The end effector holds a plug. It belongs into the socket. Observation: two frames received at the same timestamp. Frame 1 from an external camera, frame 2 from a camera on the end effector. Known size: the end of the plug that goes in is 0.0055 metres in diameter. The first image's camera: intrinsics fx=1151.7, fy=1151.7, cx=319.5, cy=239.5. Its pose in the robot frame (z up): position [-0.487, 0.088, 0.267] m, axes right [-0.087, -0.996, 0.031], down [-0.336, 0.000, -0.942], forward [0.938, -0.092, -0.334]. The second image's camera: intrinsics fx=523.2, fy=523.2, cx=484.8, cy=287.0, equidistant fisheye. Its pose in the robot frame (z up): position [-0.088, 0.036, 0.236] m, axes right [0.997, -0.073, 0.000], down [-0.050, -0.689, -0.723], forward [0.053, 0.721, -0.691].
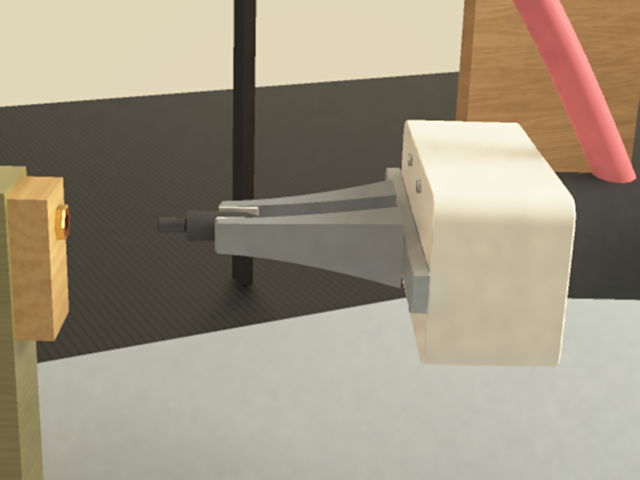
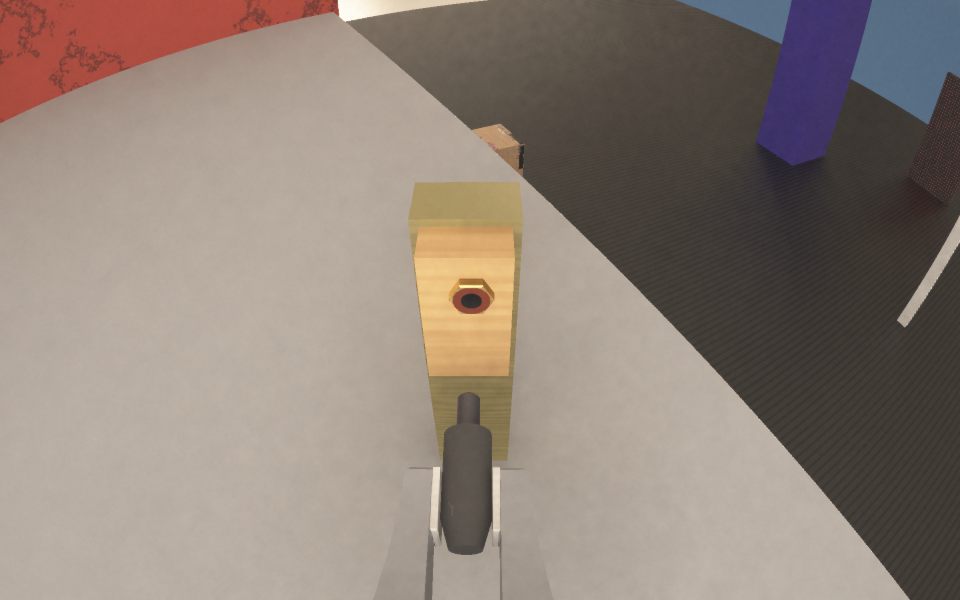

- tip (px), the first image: (157, 224)
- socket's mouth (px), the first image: (66, 222)
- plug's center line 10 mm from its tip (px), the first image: (184, 225)
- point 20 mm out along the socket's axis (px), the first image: (122, 223)
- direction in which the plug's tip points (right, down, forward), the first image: [-1.00, -0.02, -0.02]
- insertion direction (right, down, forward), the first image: [-1.00, -0.02, -0.03]
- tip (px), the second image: (468, 396)
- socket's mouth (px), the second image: (471, 301)
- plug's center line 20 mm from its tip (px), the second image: (467, 470)
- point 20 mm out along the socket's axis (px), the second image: (470, 355)
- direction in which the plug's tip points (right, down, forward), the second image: [0.00, -0.69, 0.72]
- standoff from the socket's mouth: 32.7 mm
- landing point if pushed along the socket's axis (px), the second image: (471, 301)
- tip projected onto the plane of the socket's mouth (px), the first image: (66, 222)

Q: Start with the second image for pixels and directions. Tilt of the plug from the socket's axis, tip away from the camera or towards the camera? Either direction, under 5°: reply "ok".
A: ok

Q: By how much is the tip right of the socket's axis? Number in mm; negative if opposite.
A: -0.1
